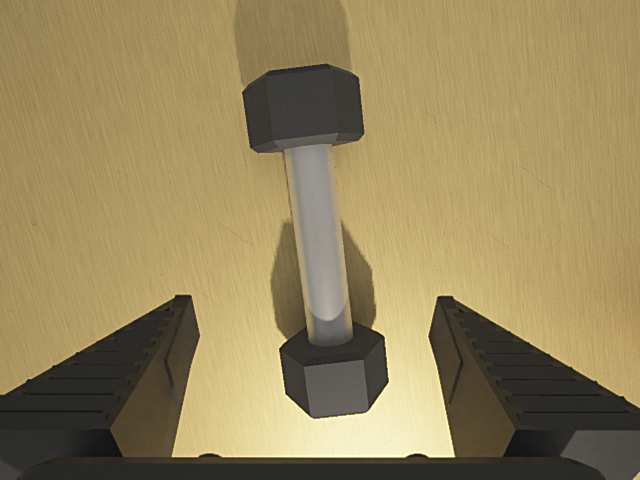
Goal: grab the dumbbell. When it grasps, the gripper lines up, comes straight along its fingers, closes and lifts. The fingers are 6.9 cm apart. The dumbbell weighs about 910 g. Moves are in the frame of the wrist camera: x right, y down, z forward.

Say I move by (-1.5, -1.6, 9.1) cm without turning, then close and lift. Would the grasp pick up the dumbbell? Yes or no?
Yes

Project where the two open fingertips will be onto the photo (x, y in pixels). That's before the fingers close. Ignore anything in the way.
(221, 252) and (355, 253)

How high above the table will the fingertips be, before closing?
2.6 cm

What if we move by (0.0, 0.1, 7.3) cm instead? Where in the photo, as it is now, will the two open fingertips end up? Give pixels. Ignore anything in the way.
(243, 288) and (389, 288)

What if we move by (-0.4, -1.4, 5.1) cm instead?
(224, 258) and (390, 259)

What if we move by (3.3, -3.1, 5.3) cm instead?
(312, 218) and (475, 220)

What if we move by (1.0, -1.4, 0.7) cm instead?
(237, 265) and (458, 266)
